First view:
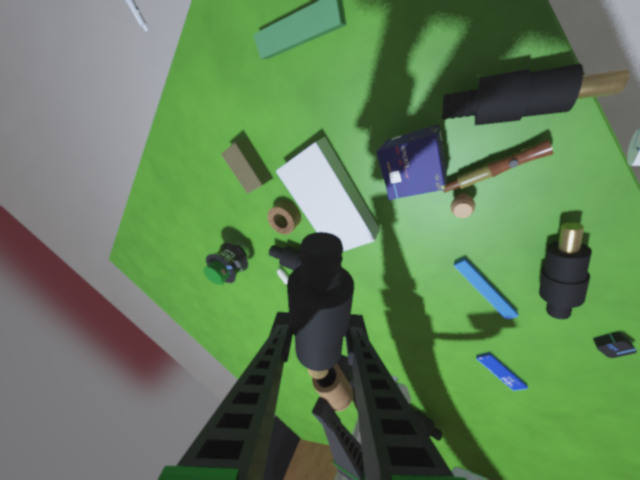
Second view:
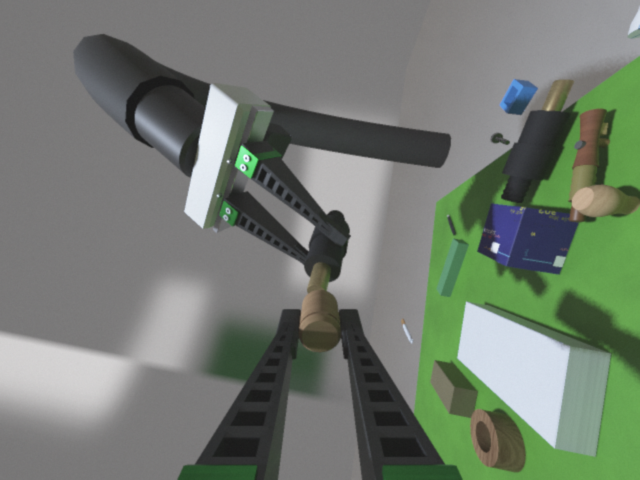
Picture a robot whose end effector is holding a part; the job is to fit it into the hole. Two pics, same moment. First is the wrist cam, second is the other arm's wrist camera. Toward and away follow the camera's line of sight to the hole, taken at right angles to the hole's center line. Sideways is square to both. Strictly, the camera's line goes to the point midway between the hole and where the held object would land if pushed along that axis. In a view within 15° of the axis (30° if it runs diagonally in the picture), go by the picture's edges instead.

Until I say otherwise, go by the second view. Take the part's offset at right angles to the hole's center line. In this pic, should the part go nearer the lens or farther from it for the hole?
Farther

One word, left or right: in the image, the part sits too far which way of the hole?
left

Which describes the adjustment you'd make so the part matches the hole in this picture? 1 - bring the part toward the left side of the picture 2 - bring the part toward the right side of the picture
2

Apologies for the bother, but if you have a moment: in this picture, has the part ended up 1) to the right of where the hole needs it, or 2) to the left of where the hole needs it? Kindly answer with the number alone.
2

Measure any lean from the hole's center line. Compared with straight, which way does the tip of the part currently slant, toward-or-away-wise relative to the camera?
Away from the camera

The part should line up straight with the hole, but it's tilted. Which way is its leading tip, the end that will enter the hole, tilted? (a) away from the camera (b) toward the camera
a

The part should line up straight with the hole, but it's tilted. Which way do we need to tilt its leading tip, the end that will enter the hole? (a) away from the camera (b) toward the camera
b

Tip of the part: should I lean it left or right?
Right.

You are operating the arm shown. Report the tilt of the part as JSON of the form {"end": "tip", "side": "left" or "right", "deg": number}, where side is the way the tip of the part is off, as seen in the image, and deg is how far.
{"end": "tip", "side": "left", "deg": 10}
